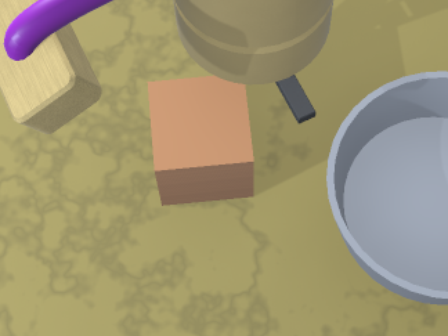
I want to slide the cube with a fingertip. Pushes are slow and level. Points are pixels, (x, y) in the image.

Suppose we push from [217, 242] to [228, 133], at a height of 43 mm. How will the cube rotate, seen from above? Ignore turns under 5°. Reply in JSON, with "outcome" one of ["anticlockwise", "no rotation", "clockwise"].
{"outcome": "anticlockwise"}

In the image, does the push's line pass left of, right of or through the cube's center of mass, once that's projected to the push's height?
Right of it

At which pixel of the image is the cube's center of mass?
[201, 140]

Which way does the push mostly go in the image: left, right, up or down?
up
